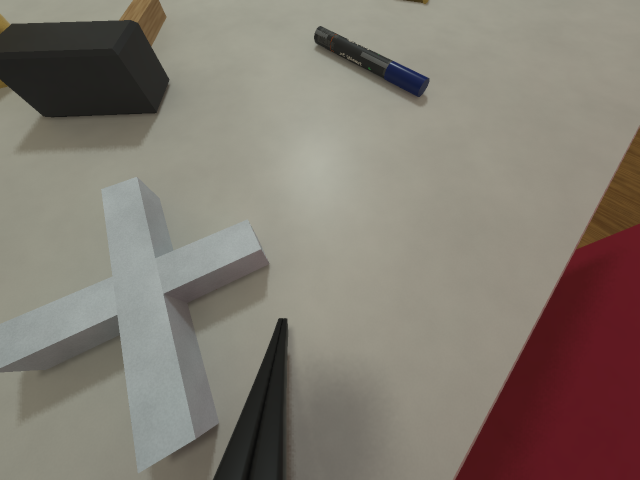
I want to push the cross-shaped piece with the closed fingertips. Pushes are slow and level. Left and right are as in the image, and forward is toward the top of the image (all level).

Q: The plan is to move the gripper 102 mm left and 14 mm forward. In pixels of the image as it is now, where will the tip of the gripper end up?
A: (96, 296)

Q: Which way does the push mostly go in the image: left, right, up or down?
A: left

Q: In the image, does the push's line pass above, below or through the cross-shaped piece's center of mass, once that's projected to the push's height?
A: Below it

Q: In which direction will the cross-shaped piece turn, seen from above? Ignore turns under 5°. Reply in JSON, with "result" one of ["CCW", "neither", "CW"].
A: {"result": "CW"}

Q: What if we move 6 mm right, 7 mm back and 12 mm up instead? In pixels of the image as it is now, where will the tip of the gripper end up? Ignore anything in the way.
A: (291, 336)

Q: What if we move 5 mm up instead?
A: (282, 322)
